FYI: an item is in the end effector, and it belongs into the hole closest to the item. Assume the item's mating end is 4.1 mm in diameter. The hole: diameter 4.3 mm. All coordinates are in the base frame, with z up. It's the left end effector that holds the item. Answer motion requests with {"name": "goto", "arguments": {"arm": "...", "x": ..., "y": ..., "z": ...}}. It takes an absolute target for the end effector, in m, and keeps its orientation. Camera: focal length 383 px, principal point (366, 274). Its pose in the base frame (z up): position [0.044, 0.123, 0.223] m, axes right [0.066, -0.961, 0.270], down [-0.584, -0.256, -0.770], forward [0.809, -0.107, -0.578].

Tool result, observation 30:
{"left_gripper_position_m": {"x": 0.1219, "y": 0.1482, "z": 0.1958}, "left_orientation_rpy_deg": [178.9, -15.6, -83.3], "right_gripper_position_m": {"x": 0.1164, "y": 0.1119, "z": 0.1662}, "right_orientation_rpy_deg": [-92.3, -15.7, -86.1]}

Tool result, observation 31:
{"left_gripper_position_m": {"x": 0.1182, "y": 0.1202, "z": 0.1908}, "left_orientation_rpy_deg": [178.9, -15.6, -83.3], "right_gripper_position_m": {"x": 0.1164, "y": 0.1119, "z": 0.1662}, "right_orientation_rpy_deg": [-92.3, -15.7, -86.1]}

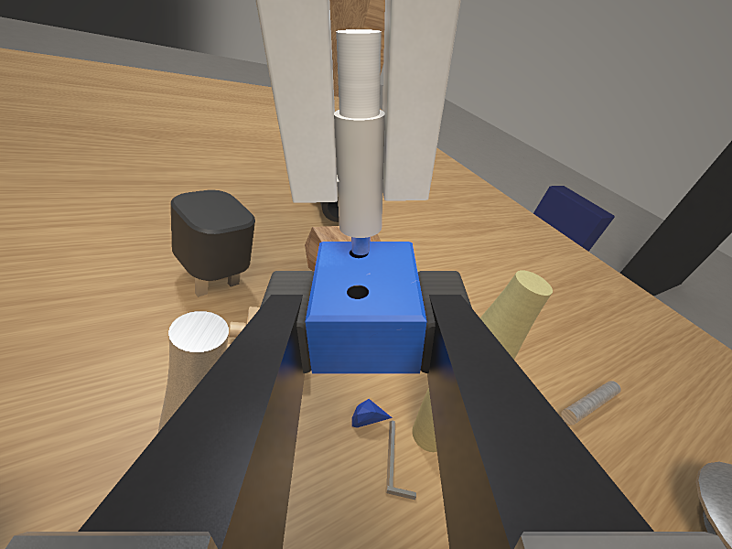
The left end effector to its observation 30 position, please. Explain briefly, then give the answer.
Now at {"x": 0.1182, "y": 0.1202, "z": 0.1908}
Move by {"x": 0.0037, "y": 0.0280, "z": 0.0050}
x: 0.1182 + 0.0037 = 0.1219
y: 0.1202 + 0.0280 = 0.1482
z: 0.1908 + 0.0050 = 0.1958
=> {"name": "goto", "arguments": {"arm": "left", "x": 0.1219, "y": 0.1482, "z": 0.1958}}
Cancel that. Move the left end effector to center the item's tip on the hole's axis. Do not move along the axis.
{"name": "goto", "arguments": {"arm": "left", "x": 0.1193, "y": 0.1207, "z": 0.1907}}
